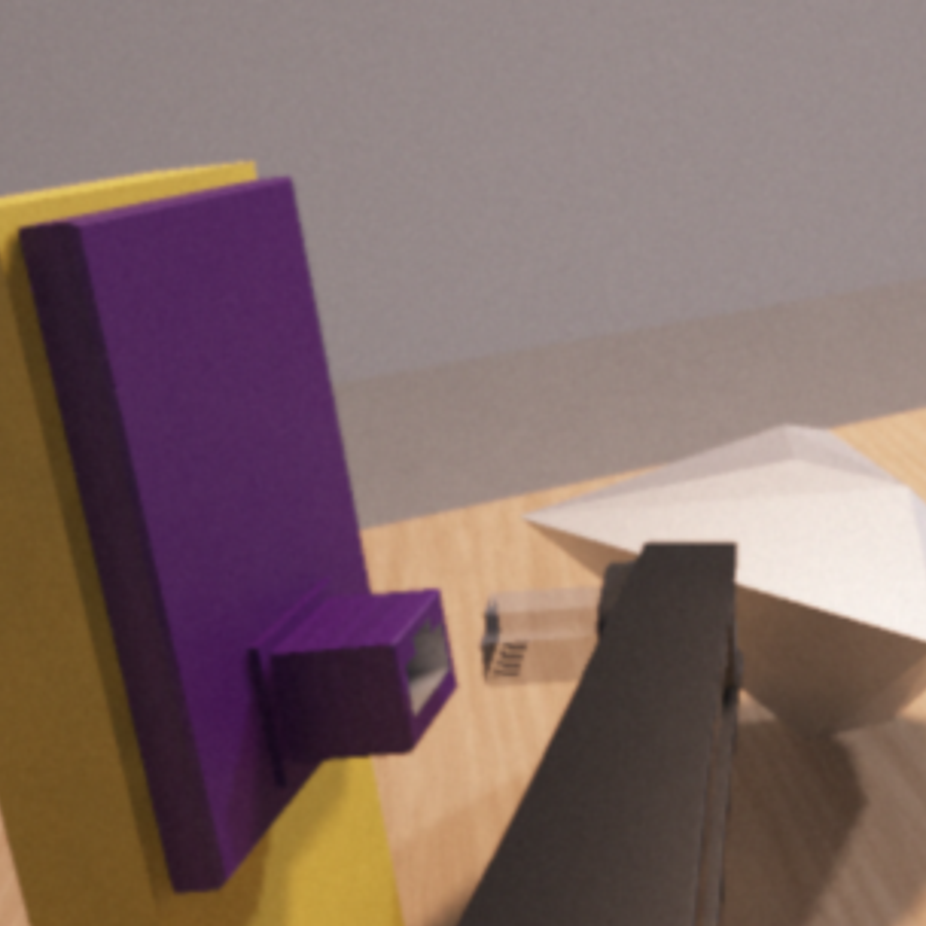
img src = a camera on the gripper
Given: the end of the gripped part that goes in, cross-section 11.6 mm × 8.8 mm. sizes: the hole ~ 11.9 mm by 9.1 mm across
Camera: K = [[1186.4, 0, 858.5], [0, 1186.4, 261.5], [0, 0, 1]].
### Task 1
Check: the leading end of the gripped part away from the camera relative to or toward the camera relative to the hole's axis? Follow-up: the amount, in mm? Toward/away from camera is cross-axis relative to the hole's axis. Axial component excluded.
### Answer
Away, 0.2 mm

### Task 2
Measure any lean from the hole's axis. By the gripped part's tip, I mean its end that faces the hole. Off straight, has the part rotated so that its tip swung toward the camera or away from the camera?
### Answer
Toward the camera

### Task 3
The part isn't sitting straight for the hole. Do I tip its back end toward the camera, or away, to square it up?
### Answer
Toward
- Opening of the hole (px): x=428, y=667
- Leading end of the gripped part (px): x=490, y=638
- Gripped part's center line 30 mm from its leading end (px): x=717, y=623
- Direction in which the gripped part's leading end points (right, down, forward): [-1.00, 0.04, -0.09]
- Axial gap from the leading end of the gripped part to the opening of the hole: 8.4 mm
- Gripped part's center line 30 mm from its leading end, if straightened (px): x=712, y=620
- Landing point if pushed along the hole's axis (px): x=429, y=644
